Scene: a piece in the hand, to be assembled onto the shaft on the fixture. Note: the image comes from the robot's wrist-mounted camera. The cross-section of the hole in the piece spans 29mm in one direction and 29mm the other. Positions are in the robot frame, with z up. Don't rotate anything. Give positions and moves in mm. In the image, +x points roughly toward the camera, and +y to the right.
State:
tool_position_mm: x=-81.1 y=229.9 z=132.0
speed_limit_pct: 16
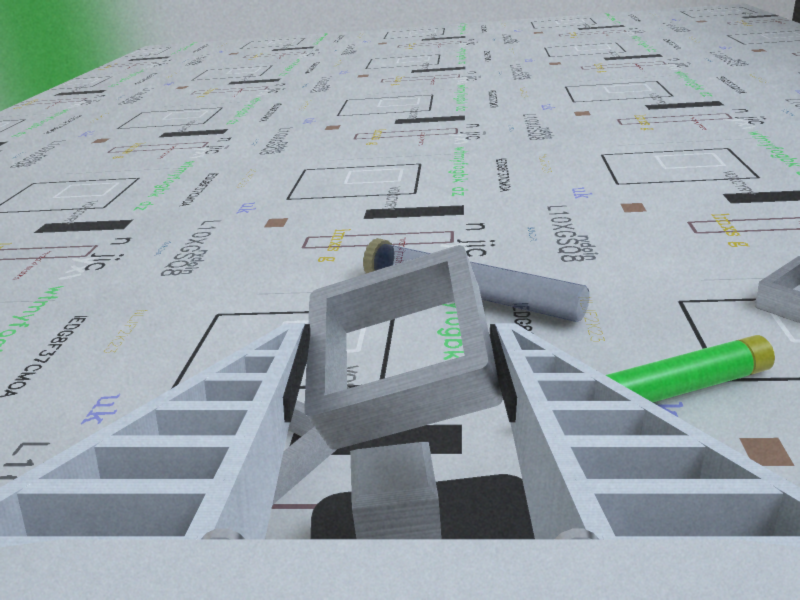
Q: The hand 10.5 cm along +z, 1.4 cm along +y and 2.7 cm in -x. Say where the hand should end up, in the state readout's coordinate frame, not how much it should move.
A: x=-108.1 y=243.9 z=237.0
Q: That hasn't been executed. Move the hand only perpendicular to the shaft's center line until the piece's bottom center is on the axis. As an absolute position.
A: x=-83.2 y=223.7 z=132.0
